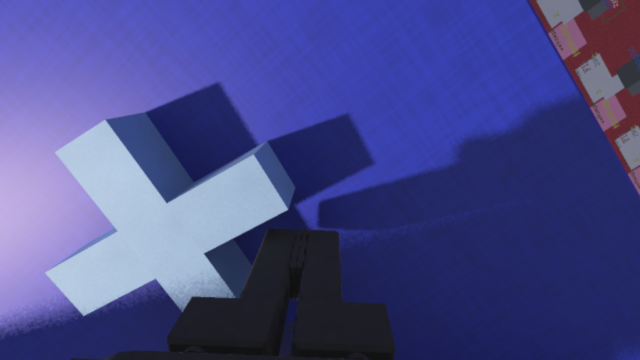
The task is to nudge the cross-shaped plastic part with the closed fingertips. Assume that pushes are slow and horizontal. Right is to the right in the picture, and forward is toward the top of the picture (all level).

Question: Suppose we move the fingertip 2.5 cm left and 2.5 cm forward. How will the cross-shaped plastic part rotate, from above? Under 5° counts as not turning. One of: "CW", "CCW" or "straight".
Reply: CCW

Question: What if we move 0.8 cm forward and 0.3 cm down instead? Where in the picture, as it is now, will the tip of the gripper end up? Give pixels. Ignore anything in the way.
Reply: (303, 222)

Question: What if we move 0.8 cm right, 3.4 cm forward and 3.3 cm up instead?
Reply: (320, 193)

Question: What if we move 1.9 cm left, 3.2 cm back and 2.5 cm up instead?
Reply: (249, 348)

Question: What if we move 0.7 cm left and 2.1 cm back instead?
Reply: (287, 285)
